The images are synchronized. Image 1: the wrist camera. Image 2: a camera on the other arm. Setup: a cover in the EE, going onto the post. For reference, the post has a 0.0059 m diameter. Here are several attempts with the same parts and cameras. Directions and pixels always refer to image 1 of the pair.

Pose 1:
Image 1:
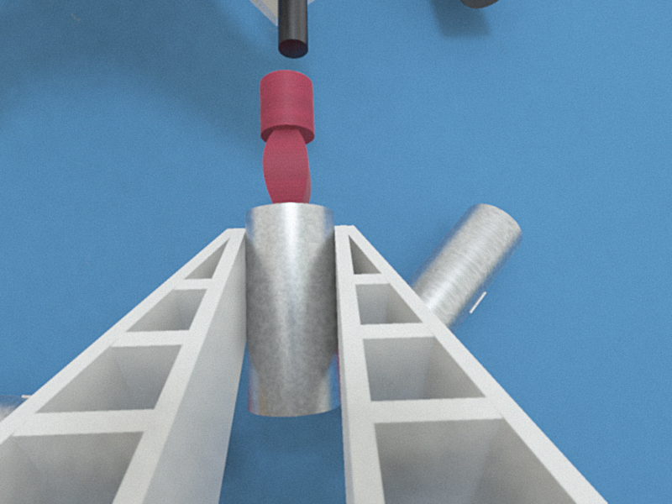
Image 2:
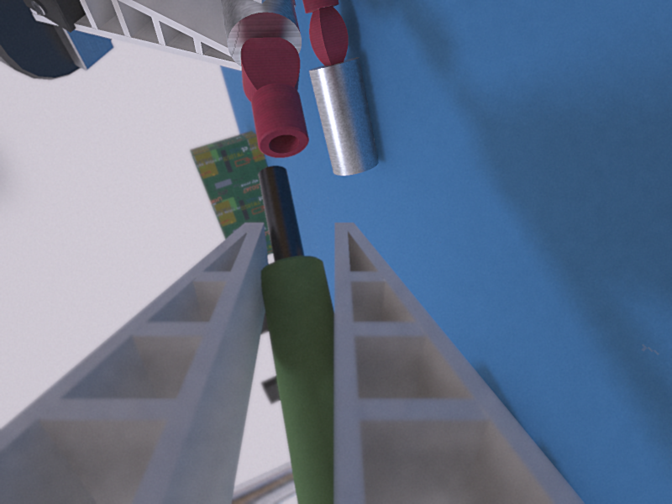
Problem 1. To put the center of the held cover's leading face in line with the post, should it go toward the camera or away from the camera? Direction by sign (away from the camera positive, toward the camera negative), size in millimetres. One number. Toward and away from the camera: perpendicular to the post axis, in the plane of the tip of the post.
-3.4
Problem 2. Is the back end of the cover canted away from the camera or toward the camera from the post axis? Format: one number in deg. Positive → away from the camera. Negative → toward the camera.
1.1
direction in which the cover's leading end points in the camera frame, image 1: [-0.04, -0.99, 0.14]
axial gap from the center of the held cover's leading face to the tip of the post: 5.5 mm

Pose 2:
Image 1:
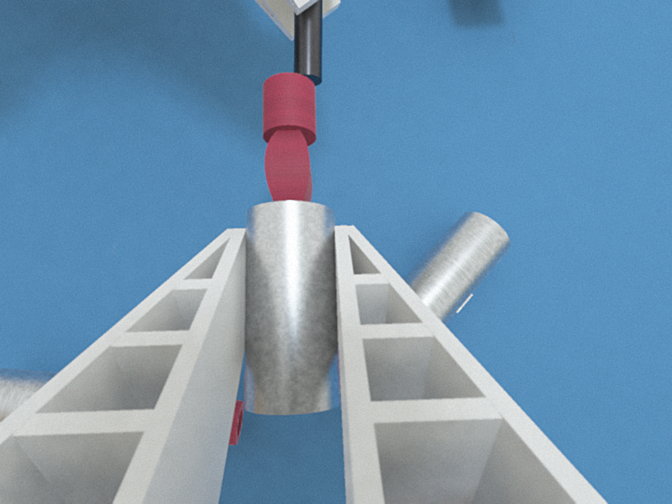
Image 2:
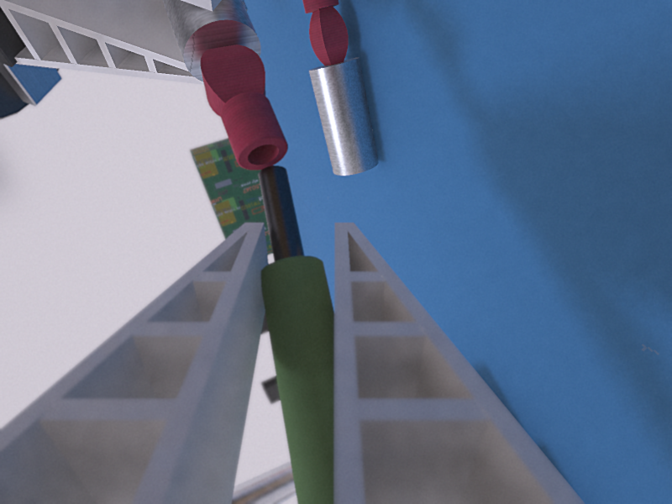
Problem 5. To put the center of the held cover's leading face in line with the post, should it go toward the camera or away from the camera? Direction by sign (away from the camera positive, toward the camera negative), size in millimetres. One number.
1.3
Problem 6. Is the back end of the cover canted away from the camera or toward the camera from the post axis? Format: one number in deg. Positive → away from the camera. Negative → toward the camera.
-9.4
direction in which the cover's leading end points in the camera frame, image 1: [-0.03, -0.98, 0.18]
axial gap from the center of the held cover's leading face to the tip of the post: 2.2 mm

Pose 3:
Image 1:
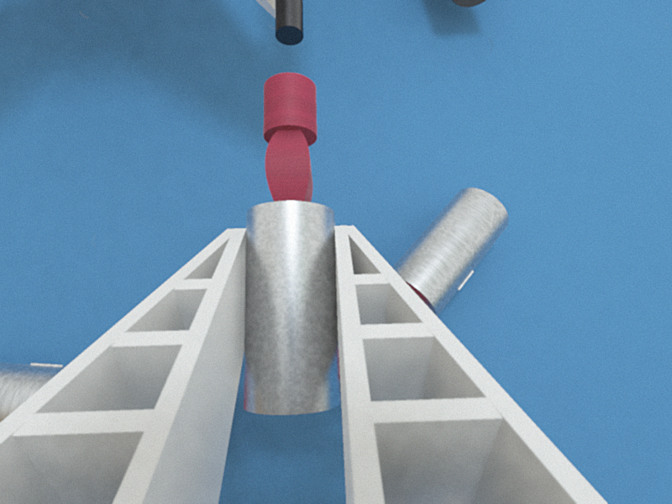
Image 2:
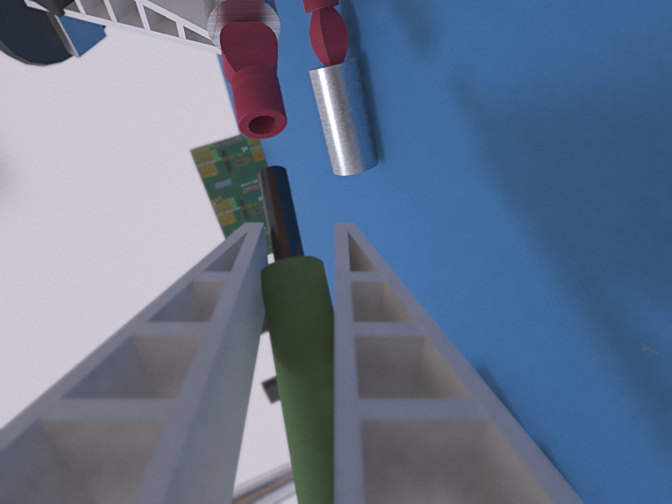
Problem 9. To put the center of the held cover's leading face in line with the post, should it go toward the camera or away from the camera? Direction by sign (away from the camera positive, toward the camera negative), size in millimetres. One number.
0.0
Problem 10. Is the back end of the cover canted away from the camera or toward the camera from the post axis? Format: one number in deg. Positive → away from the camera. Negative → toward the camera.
0.0
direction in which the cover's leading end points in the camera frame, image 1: [-0.03, -0.98, 0.18]
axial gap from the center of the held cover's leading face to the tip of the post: 11.8 mm
